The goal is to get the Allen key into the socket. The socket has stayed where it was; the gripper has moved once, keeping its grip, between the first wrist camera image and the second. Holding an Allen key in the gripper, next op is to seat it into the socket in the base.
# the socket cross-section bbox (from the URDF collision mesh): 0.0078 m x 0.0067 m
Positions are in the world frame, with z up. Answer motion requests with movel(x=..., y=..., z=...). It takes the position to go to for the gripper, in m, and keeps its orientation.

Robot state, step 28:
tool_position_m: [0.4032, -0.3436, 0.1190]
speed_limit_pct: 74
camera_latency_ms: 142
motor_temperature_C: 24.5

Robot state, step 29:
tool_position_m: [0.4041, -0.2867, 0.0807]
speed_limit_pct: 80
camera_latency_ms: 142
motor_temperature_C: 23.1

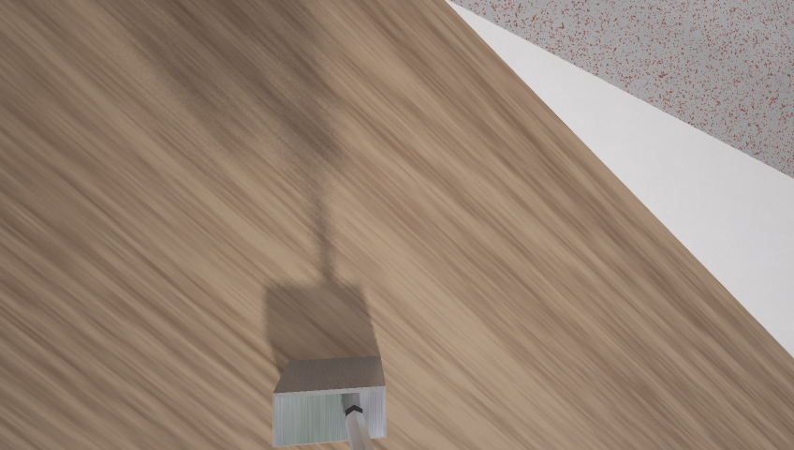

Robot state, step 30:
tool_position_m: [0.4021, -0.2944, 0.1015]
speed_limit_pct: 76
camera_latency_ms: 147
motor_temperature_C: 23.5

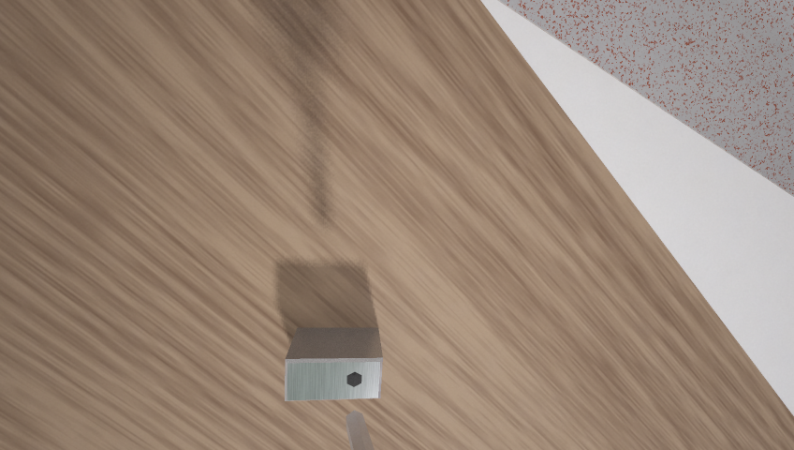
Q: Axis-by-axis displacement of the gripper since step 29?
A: [-0.0020, -0.0077, 0.0208]

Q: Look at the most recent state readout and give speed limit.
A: 76%
